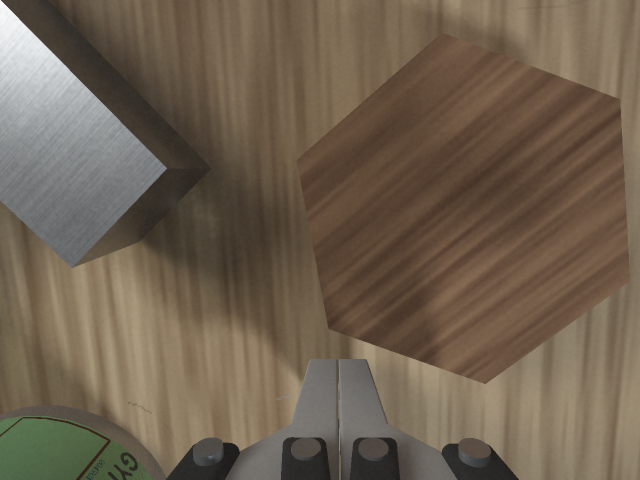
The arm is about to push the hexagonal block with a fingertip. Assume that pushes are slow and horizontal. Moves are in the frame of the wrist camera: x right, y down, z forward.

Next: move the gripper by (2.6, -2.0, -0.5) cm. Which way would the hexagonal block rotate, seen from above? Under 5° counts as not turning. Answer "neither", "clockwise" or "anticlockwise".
anticlockwise
